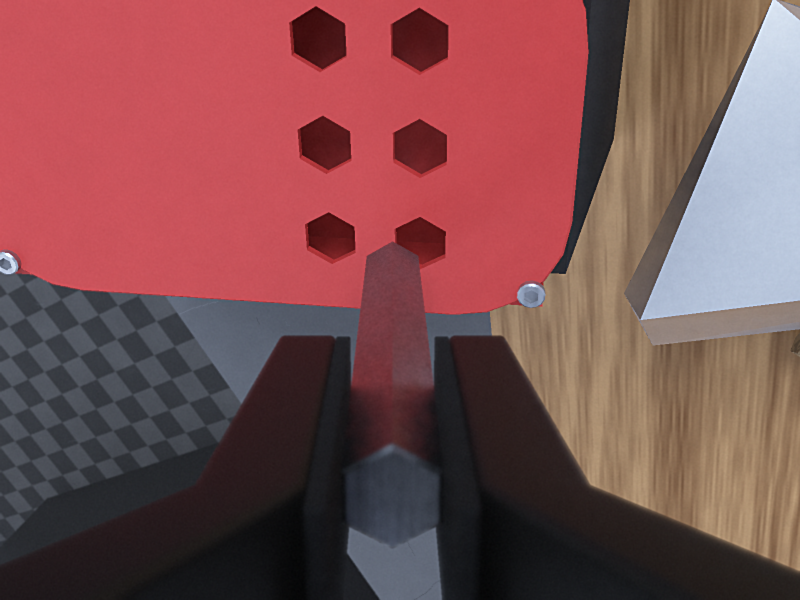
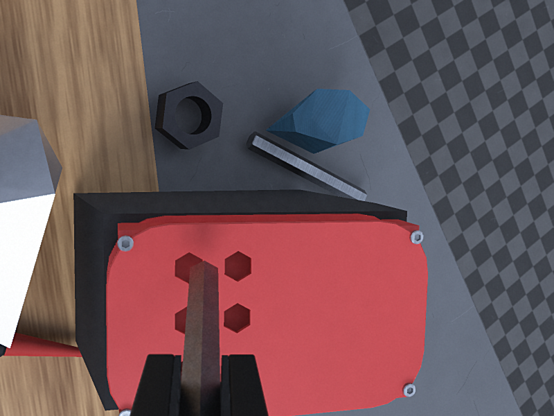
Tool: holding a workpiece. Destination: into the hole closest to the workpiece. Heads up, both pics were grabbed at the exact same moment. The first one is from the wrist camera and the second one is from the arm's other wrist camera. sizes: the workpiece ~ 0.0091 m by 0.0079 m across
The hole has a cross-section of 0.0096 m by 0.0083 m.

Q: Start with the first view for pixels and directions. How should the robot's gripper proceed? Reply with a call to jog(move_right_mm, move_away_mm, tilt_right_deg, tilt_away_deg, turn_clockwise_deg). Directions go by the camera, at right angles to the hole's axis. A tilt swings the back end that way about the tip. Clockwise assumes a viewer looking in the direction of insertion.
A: jog(3.0, -0.9, -5, 16, 0)
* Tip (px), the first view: (392, 269)
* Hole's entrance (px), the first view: (420, 243)
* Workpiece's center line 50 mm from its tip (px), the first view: (392, 397)
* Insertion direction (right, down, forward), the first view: [0.16, -0.51, 0.85]
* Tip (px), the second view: (204, 274)
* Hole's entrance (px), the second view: (189, 268)
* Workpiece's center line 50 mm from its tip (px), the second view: (200, 384)
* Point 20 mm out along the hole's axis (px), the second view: (198, 283)
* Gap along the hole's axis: 9 mm
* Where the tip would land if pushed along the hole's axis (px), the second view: (199, 267)
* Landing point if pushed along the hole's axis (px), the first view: (401, 242)
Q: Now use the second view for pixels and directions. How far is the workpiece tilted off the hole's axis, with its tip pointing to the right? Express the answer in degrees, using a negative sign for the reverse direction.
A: +9
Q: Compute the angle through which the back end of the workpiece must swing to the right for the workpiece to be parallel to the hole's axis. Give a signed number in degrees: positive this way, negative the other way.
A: +9
